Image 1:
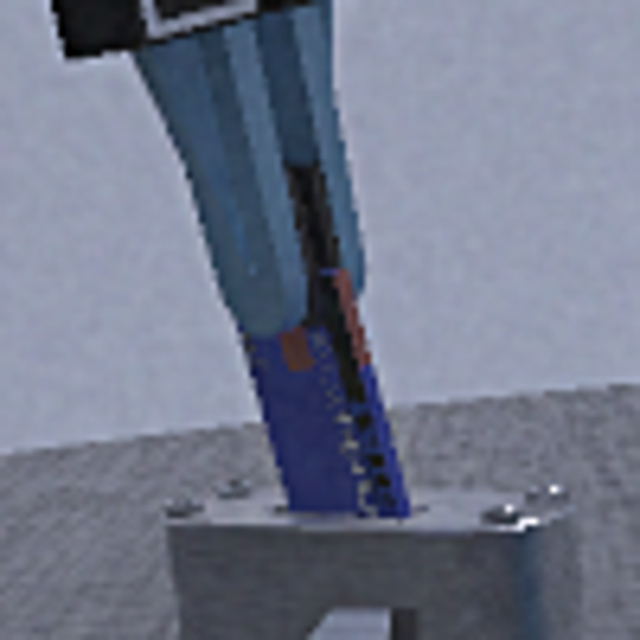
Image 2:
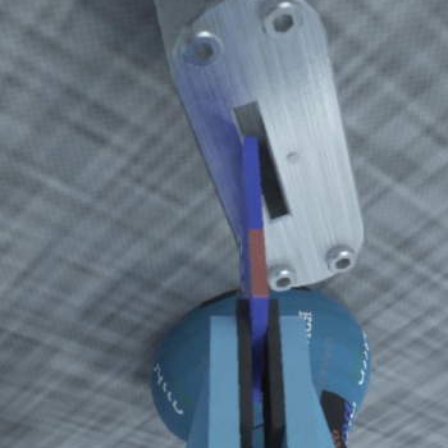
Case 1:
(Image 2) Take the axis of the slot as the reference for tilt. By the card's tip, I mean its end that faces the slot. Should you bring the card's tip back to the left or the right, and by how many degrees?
The left, 8.0°
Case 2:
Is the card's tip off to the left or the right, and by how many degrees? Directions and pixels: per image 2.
The right, 8.0°
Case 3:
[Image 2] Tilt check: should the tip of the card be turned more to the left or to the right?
left
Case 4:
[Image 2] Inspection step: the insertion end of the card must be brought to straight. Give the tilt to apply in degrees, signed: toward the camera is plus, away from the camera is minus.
4.0°
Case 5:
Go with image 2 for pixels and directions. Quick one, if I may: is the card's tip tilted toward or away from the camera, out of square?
Away
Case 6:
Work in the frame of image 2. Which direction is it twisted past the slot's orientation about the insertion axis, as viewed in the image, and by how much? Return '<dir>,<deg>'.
clockwise,16.1
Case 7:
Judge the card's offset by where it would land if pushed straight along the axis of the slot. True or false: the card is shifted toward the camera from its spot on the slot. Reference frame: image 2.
False
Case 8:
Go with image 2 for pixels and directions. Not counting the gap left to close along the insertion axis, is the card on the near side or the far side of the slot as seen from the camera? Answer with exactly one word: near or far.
far
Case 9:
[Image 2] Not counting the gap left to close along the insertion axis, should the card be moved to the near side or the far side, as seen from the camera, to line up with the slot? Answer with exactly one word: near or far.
near
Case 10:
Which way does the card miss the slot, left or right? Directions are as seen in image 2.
left
